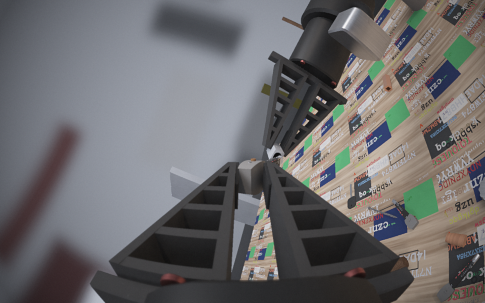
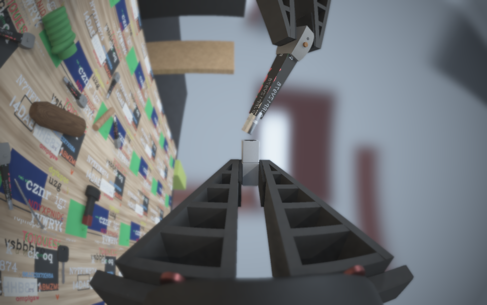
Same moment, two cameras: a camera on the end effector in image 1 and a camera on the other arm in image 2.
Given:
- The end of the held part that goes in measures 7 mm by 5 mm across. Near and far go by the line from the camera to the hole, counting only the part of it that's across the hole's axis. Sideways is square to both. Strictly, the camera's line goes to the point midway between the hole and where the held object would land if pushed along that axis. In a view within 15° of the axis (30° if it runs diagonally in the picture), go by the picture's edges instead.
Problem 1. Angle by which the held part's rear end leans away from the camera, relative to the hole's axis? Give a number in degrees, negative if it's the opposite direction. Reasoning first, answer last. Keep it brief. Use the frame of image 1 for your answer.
Leading end at [280, 159]
50 mm back along its center line: [258, 173]
If it were straight, that would be at [293, 192]
The difference has a component of 26.2 px toward the camera
At about 1.45 px/mm, that's 26.2 / 1.45 = 18.1 mm
Its rear end leans asin(18.1 / 50) = 21° that way, so its leading end points away from the camera
Answer: -21
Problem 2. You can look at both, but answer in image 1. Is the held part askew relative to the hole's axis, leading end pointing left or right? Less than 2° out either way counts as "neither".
Right
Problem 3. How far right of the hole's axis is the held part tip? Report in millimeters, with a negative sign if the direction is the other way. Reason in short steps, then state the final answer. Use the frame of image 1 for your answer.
Leading end at [280, 159], hole at [276, 157]
Gap along the axis ≈ 4.1 mm
Pushed straight in, it lands at [279, 157]
Its miss has a component of 1.8 px right
Scale that way ≈ 1.2 px/mm
Offset = 1.8 / 1.2 = 1.5 mm
Answer: 1.5
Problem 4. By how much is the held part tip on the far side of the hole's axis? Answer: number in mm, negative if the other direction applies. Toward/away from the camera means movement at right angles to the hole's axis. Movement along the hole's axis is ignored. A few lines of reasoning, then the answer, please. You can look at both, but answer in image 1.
Image 1: leading end at [280, 159], hole at [276, 157]
Image 2: leading end at [246, 132], hole at [250, 140]
Let g be the gap along the axis, d the offset away from image 1's camera, and s the offset to the right in image 1
s ≈ 1.5 mm
In image 1 it looks 3.1 mm out along the axis: 0.4 g + 0.91 d - 0.01 s = 3.1
In image 2 it looks 4.1 mm out along the axis: 1.0 g + 0.04 d - 0.06 s = 4.1
Solving: g = 4.1 mm, d = 1.6 mm
Answer: 1.6
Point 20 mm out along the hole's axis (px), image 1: [281, 167]
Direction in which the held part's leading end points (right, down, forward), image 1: [0.43, -0.12, 0.90]
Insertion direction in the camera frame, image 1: [0.00, -0.35, 0.94]
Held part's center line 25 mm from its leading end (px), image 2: [268, 91]
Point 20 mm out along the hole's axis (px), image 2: [250, 102]
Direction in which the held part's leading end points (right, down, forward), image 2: [-0.48, 0.88, 0.09]
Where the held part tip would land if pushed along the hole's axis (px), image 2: [246, 140]
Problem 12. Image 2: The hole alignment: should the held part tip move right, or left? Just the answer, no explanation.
Right
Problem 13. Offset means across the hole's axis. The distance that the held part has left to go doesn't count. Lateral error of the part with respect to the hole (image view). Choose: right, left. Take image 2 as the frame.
Left
